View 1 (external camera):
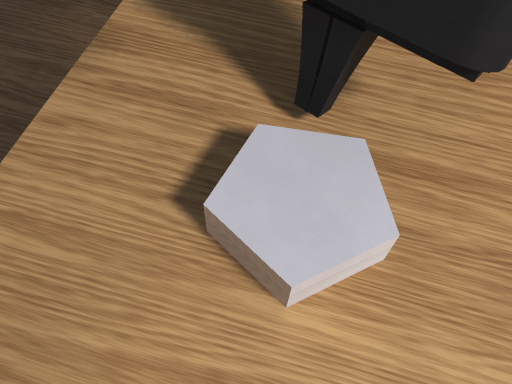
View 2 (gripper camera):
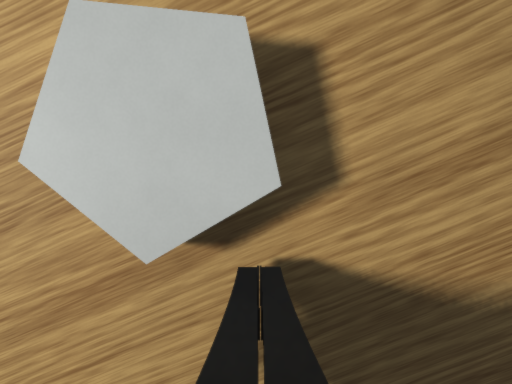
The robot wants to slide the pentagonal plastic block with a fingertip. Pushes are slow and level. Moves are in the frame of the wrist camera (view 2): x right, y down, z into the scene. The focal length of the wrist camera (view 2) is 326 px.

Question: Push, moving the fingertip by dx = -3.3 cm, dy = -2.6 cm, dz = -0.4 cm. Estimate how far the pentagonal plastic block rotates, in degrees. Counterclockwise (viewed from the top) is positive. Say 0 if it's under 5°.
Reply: -18

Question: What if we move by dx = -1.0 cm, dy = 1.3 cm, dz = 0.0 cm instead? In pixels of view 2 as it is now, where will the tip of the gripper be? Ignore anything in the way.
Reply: (232, 313)
